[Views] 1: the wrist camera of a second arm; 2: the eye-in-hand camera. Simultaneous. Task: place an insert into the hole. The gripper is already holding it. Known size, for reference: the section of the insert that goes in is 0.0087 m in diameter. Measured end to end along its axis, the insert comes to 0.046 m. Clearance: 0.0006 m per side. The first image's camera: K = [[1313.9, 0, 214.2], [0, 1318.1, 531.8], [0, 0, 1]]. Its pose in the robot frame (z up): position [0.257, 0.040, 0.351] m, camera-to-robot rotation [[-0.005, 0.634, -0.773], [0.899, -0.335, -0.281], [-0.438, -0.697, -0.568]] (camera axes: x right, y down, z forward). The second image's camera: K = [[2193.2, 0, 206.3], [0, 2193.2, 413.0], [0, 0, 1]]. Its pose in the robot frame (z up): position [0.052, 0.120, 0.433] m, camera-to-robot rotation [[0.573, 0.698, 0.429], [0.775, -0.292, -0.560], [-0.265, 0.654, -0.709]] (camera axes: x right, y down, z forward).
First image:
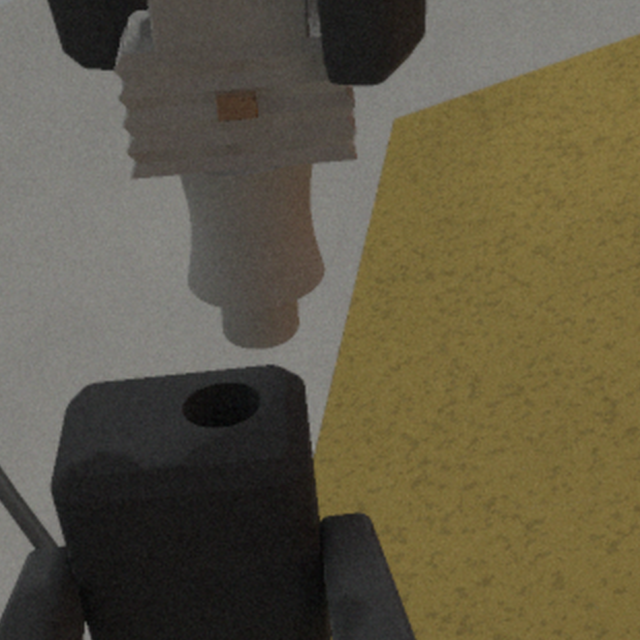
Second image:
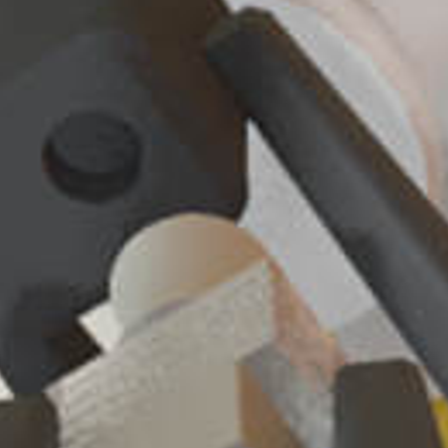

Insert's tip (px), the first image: (261, 329)
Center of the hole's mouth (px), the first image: (221, 404)
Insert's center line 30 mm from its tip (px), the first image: (236, 67)
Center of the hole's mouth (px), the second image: (93, 158)
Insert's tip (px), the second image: (192, 253)
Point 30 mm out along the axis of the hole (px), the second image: (75, 309)
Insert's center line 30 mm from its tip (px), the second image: (200, 427)
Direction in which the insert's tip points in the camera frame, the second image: [-0.03, -0.53, 0.85]
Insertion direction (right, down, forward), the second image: [0.01, -0.53, 0.85]
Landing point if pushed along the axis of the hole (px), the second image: (194, 183)
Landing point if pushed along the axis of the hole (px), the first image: (274, 434)
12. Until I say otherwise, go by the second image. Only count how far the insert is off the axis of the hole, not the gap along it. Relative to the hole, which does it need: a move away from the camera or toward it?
toward
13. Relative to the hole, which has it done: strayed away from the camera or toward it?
away
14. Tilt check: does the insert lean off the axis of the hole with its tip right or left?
Left
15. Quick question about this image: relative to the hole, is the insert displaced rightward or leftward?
It's displaced rightward.
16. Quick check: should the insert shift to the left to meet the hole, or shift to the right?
It should shift to the left.
